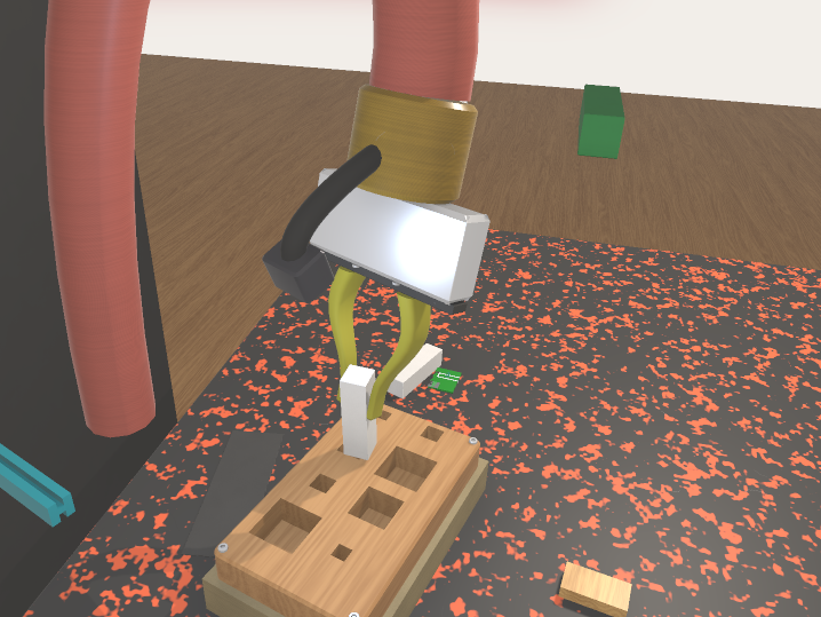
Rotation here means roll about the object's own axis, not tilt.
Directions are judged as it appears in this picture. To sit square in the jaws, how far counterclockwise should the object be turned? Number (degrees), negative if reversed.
-23
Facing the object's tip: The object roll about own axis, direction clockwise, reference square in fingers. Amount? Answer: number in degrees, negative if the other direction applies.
+23
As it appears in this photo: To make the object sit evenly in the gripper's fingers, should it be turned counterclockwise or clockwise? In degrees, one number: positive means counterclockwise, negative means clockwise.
-23
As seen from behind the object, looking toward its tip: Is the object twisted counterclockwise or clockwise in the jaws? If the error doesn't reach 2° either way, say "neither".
Counterclockwise
